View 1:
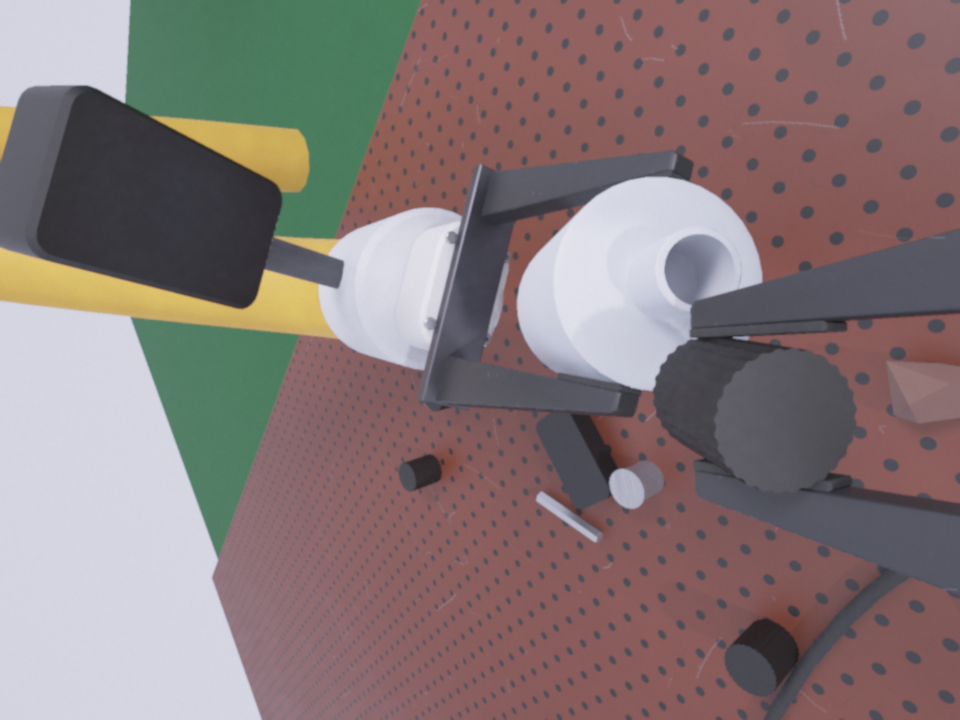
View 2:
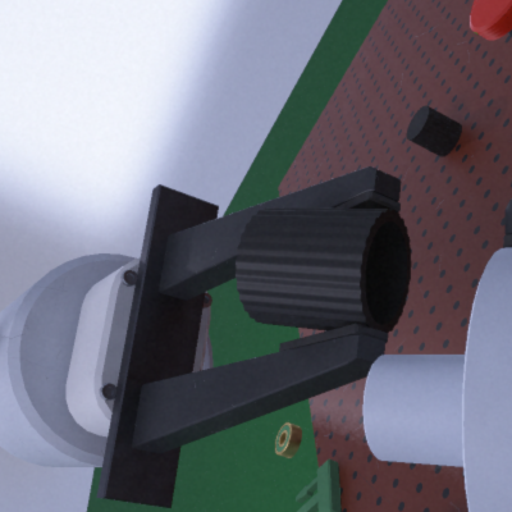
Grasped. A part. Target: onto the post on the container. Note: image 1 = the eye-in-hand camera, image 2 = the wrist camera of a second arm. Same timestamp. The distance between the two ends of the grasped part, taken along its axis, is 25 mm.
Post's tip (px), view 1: (699, 270)
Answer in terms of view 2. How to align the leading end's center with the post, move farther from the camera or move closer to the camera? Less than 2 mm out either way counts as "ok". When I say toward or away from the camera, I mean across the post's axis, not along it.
Closer
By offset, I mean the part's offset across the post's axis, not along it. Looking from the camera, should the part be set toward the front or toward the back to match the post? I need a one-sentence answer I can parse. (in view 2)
It should be set toward the front.
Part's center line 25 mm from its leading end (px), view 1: (784, 421)
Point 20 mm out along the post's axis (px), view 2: (280, 403)
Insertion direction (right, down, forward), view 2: [0.85, -0.01, -0.53]
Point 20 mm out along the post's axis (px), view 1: (754, 251)
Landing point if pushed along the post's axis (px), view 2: (396, 272)
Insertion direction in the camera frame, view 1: [-0.07, 0.02, 1.00]
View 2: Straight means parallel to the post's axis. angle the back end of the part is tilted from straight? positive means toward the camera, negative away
-2°
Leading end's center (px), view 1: (709, 392)
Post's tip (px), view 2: (382, 407)
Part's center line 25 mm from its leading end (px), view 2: (269, 266)
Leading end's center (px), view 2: (387, 273)
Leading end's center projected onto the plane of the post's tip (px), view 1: (704, 392)
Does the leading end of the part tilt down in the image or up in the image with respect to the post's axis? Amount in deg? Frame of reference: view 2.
Down, 7 degrees
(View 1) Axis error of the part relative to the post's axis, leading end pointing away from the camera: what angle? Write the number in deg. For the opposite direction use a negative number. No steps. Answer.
1
